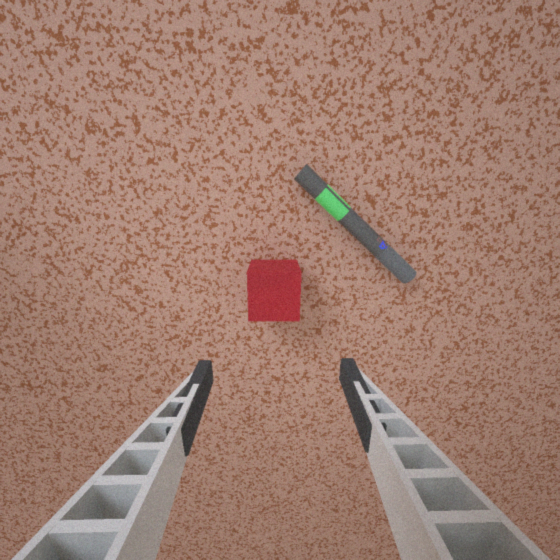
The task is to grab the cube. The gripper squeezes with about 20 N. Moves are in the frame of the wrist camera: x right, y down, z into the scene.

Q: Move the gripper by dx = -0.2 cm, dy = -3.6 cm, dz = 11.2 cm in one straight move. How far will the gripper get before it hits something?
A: All the way
